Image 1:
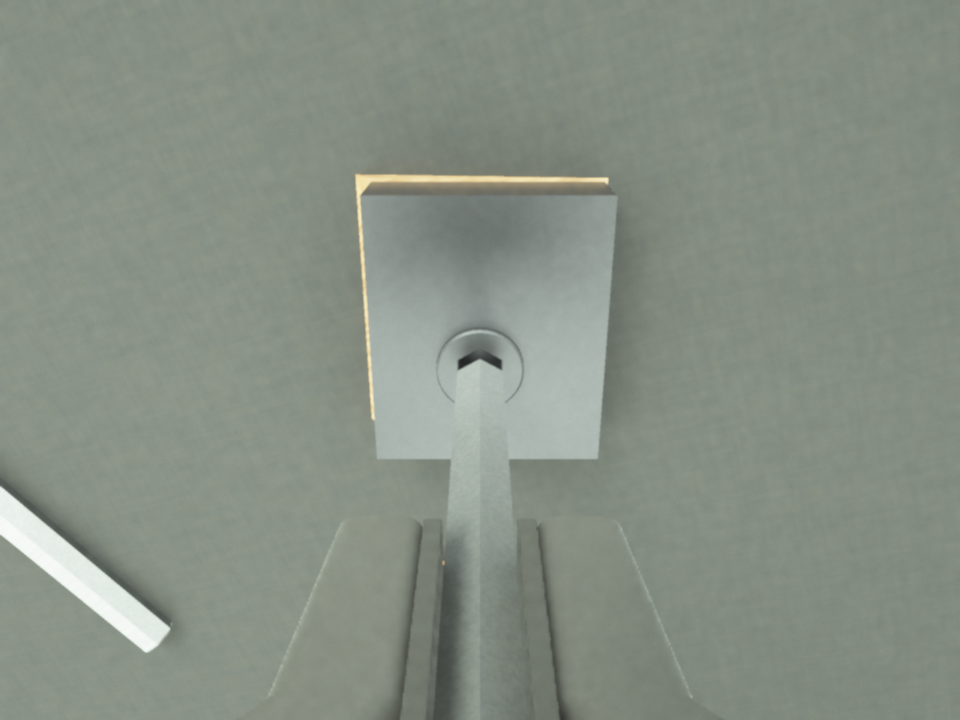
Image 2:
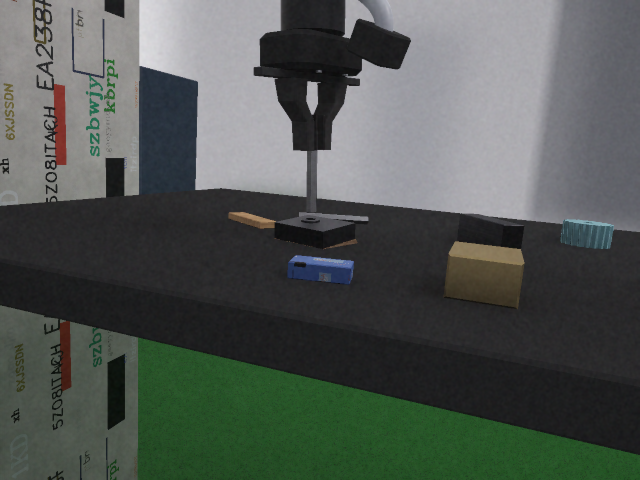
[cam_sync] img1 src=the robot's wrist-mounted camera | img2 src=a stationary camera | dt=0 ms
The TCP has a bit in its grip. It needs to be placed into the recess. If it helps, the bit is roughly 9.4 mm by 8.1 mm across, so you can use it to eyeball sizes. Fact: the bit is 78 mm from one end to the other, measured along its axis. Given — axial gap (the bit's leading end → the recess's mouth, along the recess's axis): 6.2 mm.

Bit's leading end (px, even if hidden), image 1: [480, 381]
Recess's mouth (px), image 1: [480, 372]
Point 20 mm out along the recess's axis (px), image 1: [480, 422]
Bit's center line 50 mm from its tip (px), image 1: [480, 563]
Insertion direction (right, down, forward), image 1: [0.00, -0.40, 0.92]
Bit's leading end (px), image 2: [311, 212]
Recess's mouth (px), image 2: [310, 219]
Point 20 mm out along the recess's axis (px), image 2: [310, 196]
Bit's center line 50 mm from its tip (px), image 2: [312, 153]
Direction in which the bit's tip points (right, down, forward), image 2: [-0.02, 0.97, 0.24]
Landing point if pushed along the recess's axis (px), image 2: [311, 219]
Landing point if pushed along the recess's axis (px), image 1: [480, 367]
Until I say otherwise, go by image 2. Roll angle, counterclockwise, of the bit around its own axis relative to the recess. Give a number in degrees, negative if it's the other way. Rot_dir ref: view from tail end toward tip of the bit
0
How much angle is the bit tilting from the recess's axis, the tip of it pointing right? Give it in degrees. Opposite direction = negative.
0
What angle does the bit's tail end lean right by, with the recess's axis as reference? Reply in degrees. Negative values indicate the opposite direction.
0
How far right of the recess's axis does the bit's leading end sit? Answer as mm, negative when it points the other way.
0.7
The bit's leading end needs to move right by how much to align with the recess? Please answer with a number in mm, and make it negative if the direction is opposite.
-0.7
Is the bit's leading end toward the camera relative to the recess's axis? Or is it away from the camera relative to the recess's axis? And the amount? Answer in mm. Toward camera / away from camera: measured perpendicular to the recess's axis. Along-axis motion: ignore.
Toward, 0.6 mm
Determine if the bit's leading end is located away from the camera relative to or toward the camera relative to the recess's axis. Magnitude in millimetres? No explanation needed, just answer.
Toward, 0.6 mm
